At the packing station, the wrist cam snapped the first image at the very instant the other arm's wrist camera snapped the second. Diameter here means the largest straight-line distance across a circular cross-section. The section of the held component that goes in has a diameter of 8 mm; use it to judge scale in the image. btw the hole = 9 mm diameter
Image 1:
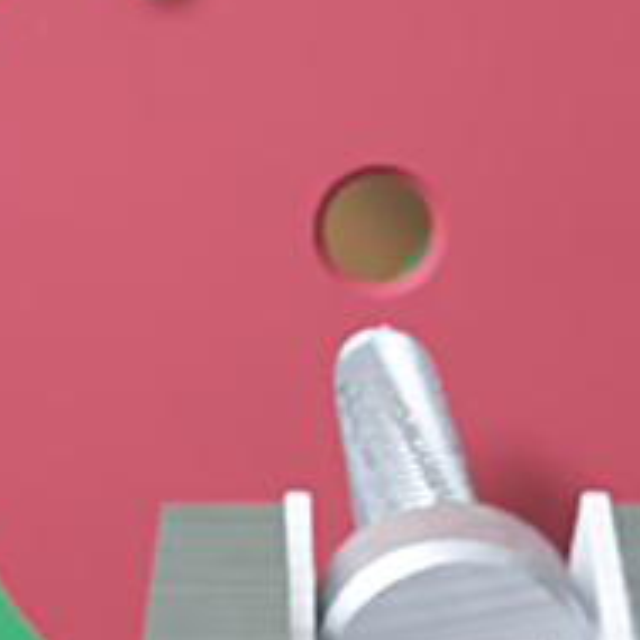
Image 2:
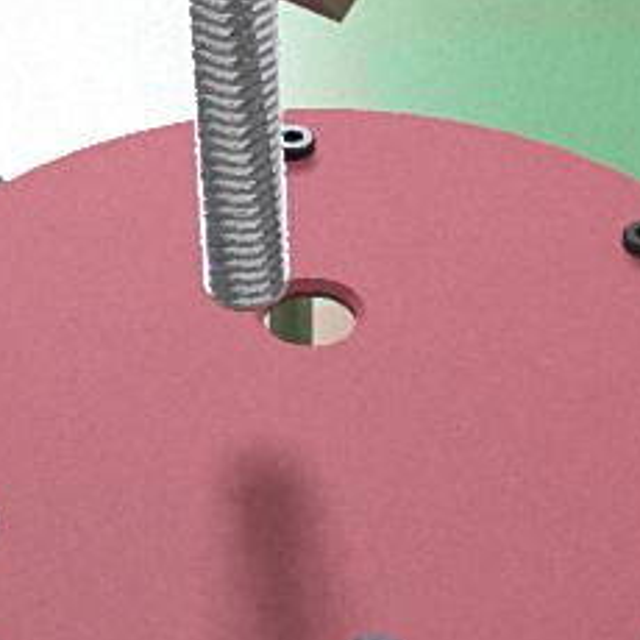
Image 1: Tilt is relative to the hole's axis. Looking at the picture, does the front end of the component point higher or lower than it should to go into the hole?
higher

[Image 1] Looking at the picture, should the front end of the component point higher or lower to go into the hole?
lower

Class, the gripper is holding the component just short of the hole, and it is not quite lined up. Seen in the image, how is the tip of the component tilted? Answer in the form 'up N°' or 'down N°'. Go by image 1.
up 5°

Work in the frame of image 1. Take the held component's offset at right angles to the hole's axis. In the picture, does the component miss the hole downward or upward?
It misses downward in the picture.

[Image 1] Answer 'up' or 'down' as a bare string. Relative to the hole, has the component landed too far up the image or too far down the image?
down
